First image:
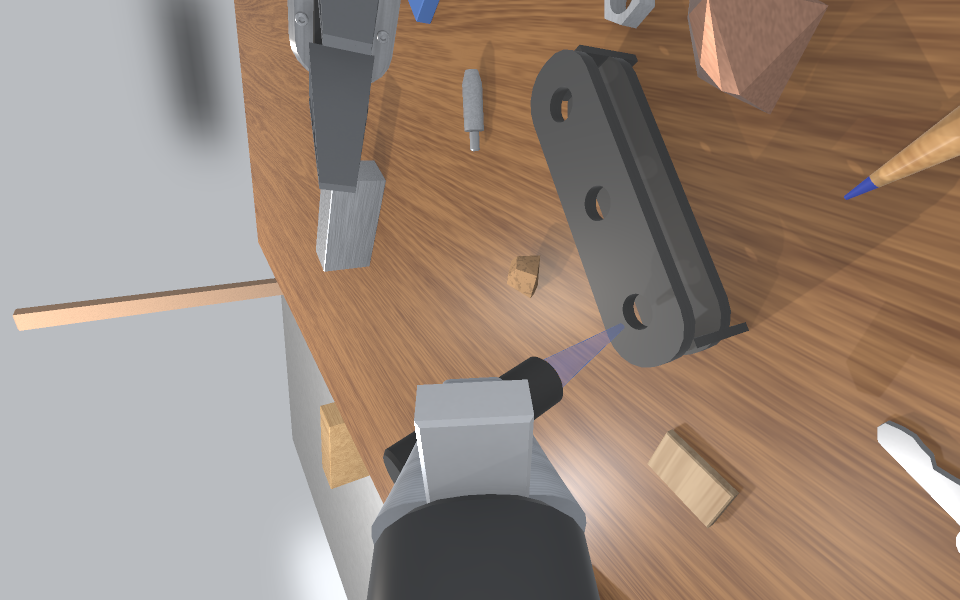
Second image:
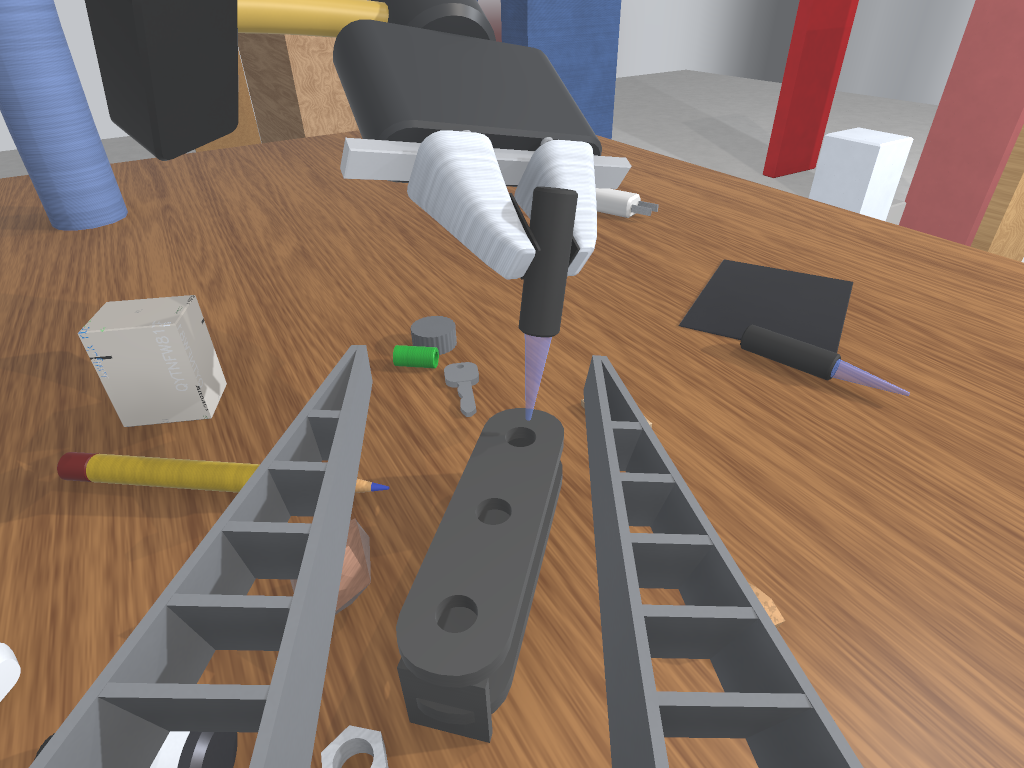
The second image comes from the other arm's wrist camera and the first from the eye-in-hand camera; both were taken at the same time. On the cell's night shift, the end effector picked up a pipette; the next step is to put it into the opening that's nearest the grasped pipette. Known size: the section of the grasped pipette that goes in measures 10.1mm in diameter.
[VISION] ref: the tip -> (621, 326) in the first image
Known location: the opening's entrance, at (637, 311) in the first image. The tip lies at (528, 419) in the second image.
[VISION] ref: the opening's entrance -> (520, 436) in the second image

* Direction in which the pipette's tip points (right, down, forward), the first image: [0.77, -0.40, 0.49]
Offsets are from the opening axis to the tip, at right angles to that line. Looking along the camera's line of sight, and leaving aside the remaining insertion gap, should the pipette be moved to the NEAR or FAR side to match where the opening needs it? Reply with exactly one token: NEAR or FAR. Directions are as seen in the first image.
NEAR
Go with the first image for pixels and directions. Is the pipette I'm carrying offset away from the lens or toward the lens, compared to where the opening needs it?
It's offset away from the lens.
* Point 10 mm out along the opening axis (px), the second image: (520, 415)
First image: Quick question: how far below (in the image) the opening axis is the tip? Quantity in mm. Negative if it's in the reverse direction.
3
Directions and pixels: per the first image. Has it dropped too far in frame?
Yes
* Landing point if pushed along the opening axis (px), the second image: (528, 432)
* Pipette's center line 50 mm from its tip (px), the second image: (544, 288)
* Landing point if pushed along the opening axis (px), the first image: (635, 322)
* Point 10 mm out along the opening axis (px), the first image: (615, 317)
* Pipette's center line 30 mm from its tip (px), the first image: (556, 370)
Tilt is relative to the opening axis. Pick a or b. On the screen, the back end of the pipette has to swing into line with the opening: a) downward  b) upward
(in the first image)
b
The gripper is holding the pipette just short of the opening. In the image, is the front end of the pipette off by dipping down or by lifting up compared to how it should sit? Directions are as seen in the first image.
up
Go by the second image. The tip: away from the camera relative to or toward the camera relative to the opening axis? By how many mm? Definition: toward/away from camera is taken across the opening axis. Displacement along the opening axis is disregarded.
Away, 2 mm
